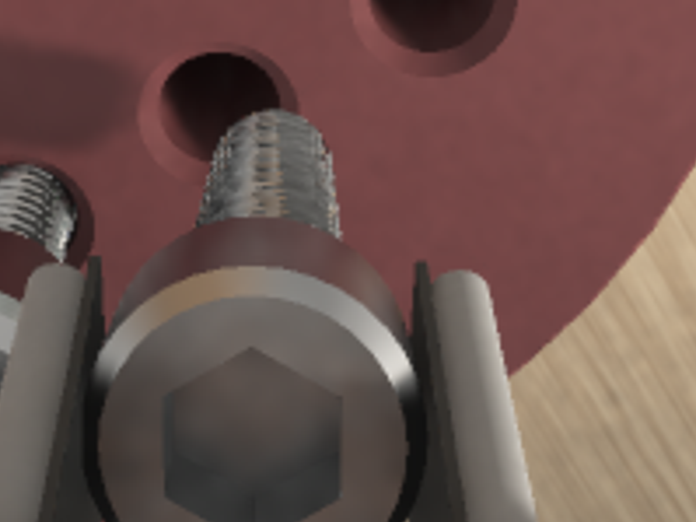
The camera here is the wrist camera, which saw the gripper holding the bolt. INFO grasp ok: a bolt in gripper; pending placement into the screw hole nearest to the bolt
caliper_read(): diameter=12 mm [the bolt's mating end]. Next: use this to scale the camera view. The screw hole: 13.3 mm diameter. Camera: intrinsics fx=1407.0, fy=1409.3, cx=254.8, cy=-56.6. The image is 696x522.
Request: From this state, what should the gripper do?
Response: Tilt the bolt's rear end 15° away from the camera, pivoting on its tip. Move the bolt 5.8 mm left. Then guide it straight in.
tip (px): (273, 167)
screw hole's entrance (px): (218, 116)
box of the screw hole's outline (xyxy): [157, 59, 280, 172]
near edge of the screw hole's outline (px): (221, 59)
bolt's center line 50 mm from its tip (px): (259, 344)
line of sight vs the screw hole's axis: 26°
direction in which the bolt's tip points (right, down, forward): [0.03, -0.07, 1.00]
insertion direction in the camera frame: [0.01, -0.32, 0.95]
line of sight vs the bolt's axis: 13°
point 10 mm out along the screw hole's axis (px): (215, 160)
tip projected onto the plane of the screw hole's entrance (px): (273, 115)
